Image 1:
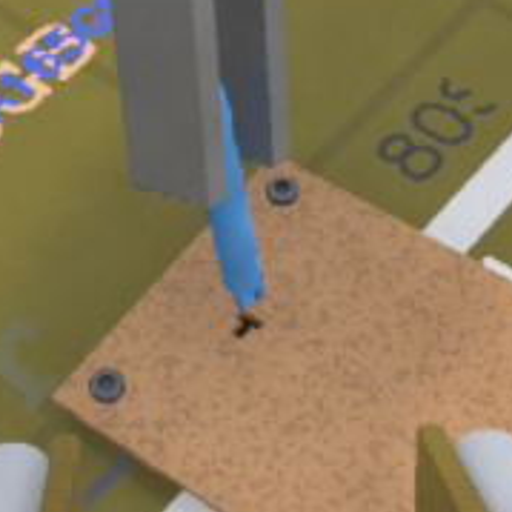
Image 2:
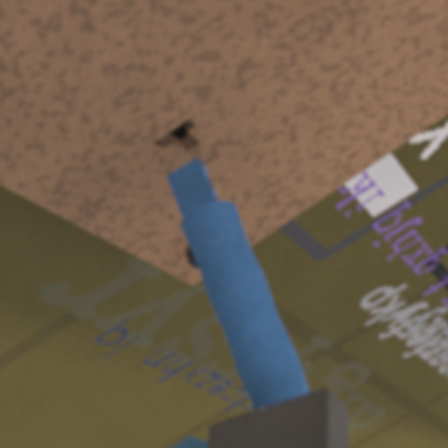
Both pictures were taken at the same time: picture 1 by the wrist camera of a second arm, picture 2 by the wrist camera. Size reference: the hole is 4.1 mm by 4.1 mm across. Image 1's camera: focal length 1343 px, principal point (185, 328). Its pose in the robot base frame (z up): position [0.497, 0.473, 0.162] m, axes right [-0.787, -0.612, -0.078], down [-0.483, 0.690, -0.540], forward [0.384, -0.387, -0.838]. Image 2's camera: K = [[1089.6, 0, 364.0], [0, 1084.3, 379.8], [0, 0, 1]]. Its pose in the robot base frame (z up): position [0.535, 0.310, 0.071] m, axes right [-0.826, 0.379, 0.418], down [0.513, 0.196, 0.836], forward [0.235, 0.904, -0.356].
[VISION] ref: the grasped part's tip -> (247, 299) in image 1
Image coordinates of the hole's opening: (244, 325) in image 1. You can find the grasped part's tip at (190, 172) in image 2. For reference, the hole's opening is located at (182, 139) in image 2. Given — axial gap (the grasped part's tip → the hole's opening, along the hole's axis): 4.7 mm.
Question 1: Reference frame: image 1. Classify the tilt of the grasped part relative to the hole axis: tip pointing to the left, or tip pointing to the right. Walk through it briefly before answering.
Tip at (247, 299)
20 mm back along its center line: (227, 209)
If it were straight, that would be at (241, 209)
The difference has a component of 13.8 px to the left
At about 8.08 px/mm, that's 13.8 / 8.08 = 1.7 mm
Its rear end leans asin(1.7 / 20) = 5° that way, so its tip points to the right
Answer: right
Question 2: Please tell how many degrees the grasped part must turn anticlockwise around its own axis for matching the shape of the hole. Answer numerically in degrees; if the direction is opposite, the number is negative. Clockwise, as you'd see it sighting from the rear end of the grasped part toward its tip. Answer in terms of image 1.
1
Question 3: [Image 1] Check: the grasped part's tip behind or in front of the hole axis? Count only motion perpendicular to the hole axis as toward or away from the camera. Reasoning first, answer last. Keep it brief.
Image 1: tip at (247, 299), hole at (244, 325)
Image 2: tip at (190, 172), hole at (182, 139)
Let g be the gap along the axis, d the offset away from image 1's camera, and s the offset to the right in image 1
s ≈ 0.6 mm
In image 1 it looks 3.5 mm out along the axis: 0.54 g + 0.84 d = 3.5
In image 2 it looks 3.1 mm out along the axis: 0.81 g - 0.31 d - 0.5 s = 3.1
Solving: g = 4.6 mm, d = 1.2 mm
Answer: behind
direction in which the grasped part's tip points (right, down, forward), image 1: [0.16, 0.54, 0.83]
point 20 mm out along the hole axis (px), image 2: (260, 302)
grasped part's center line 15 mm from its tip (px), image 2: (244, 305)
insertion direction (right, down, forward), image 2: [-0.42, -0.84, 0.36]
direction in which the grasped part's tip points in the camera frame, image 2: [-0.38, -0.88, 0.29]
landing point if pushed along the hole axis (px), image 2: (173, 135)
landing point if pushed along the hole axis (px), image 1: (248, 318)
